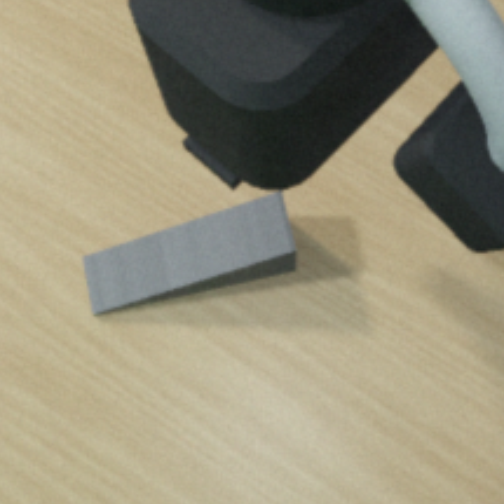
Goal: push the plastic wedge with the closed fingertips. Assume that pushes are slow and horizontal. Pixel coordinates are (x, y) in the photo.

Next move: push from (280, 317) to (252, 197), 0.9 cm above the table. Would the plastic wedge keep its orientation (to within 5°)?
No
